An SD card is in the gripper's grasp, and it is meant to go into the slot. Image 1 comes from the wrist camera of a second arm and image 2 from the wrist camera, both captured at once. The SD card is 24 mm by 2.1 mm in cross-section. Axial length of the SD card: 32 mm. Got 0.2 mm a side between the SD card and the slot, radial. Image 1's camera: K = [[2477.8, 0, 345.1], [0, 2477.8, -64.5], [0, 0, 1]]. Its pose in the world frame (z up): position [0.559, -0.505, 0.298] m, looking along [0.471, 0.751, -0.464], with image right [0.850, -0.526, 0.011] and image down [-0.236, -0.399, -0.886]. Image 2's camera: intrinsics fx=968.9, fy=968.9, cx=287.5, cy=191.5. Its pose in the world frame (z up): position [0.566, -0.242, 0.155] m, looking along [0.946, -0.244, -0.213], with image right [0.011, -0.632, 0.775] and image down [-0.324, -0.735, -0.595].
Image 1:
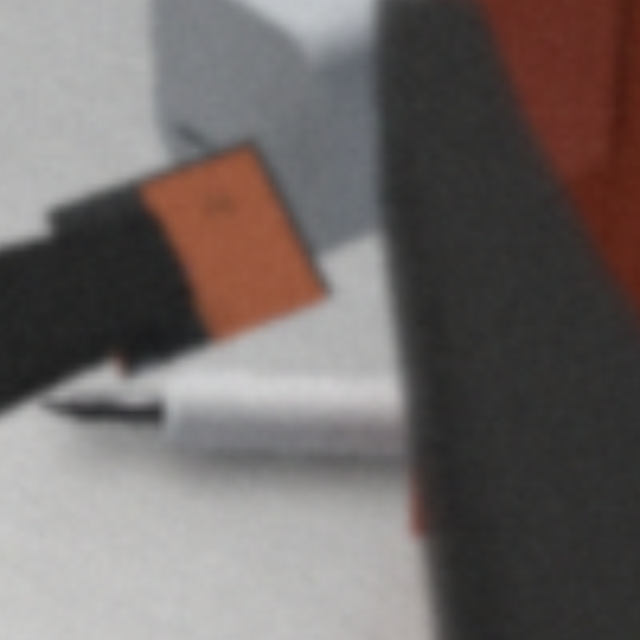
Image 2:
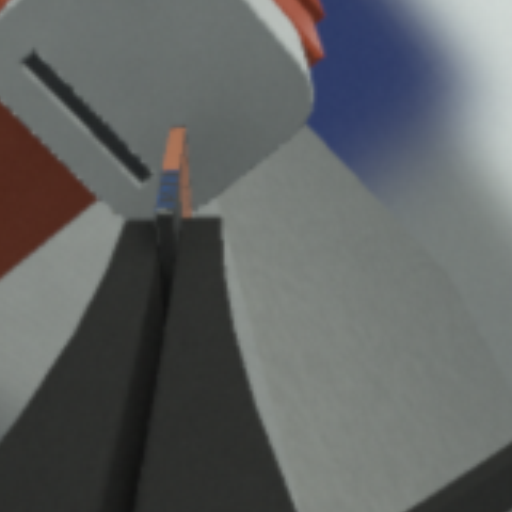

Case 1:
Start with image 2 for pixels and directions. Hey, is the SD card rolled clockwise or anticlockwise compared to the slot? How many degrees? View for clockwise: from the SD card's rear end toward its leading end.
37 degrees clockwise
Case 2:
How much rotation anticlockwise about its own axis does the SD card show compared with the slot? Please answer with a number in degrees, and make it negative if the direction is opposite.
-37
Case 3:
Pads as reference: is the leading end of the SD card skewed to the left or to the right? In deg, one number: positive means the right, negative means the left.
0
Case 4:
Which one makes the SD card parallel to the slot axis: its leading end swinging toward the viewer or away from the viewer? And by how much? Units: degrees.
2 degrees toward
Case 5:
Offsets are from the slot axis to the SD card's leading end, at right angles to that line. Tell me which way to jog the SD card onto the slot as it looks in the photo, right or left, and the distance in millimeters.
Left, 15.7 millimeters
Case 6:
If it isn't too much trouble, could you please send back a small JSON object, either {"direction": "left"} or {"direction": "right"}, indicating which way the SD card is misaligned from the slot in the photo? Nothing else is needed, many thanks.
{"direction": "right"}
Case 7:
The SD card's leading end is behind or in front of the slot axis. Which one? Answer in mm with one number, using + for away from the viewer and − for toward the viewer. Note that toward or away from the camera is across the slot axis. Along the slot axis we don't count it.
8.6
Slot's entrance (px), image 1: (229, 169)
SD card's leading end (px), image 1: (292, 217)
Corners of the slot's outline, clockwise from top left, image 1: (179, 124), (282, 200), (282, 215), (179, 139)
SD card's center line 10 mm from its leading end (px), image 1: (229, 240)
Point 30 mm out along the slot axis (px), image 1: (46, 244)
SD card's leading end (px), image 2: (184, 203)
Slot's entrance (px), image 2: (89, 121)
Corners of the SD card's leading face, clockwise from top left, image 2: (170, 125), (185, 125), (196, 276), (183, 277)
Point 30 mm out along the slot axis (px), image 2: (57, 209)
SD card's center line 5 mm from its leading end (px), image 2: (182, 216)
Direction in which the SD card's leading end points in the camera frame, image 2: [-0.06, -0.37, 0.93]
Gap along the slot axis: 2.6 mm
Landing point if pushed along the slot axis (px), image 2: (184, 196)
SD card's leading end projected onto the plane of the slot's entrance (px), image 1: (307, 211)
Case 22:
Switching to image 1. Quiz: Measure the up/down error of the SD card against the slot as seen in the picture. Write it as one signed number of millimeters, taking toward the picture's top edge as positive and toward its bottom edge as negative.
-9.4 mm
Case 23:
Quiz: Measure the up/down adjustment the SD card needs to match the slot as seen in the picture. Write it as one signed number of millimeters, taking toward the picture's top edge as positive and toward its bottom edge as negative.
+9.4 mm
